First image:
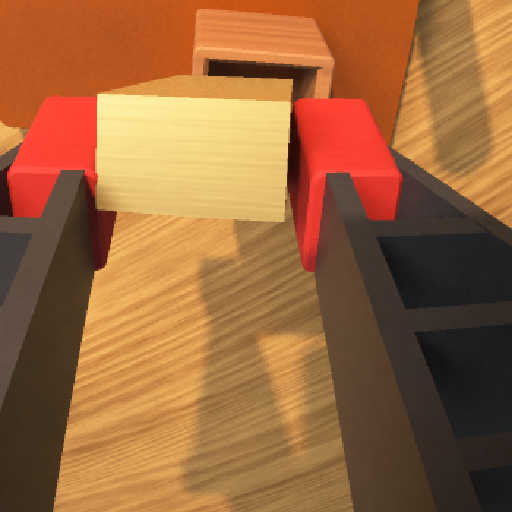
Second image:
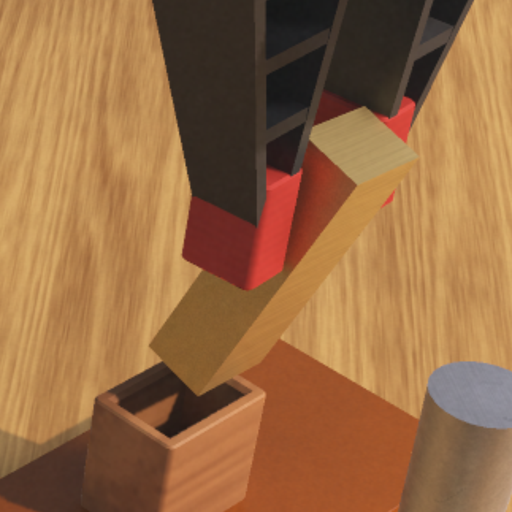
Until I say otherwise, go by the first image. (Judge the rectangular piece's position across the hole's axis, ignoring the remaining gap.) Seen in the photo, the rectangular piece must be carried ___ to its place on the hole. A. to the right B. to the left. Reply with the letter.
A
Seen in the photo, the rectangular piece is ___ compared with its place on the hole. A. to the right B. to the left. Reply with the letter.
B
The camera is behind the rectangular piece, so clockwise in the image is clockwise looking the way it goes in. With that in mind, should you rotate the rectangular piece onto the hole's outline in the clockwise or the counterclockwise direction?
Rotate it in the clockwise direction.
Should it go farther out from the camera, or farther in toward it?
Farther out from the camera, 1.0 mm.
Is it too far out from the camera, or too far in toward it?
Too far in toward the camera, 1.0 mm.
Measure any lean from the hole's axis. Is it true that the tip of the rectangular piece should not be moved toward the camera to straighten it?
No
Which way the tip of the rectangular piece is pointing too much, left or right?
It points too much to the right.
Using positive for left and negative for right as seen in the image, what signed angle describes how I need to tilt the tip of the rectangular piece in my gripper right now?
4.7°
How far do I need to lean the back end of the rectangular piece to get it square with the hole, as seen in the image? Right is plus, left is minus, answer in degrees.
4.7°
